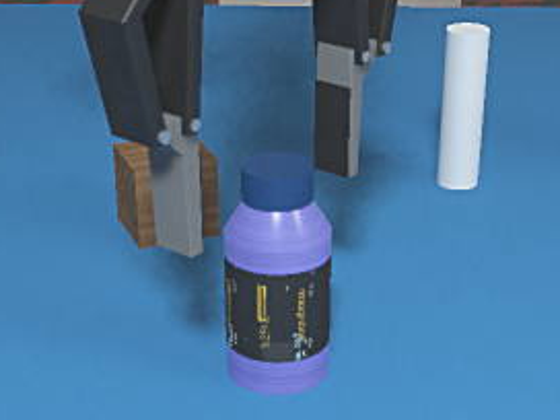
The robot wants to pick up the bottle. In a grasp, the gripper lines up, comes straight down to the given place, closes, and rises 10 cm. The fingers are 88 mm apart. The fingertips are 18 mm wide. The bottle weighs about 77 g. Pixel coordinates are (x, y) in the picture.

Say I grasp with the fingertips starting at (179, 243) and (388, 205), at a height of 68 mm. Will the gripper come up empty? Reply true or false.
false
